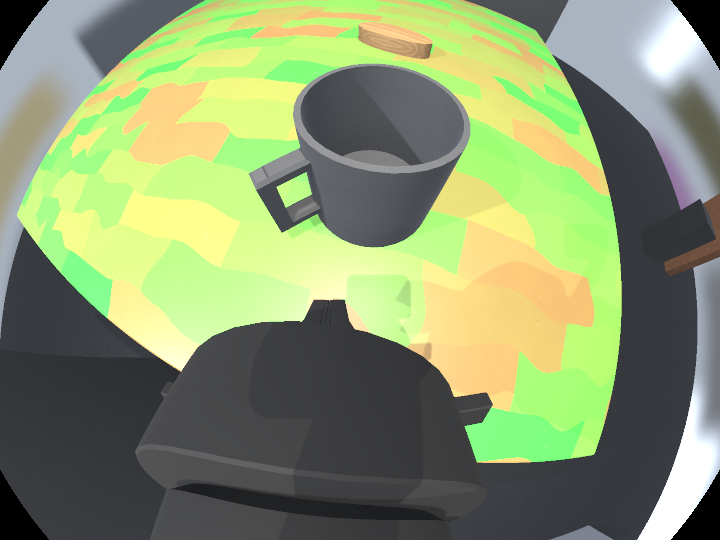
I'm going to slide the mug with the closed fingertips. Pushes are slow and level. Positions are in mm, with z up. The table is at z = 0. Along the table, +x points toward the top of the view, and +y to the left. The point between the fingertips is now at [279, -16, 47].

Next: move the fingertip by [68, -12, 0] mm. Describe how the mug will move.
It slides along with almost no turn.

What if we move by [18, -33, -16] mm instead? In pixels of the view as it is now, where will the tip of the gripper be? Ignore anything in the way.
[395, 279]

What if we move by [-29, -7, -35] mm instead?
[345, 366]
